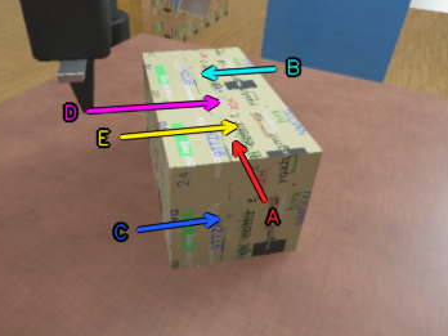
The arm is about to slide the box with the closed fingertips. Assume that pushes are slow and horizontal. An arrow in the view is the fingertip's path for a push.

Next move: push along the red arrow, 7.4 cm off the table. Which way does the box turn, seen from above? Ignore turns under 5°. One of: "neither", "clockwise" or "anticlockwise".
neither
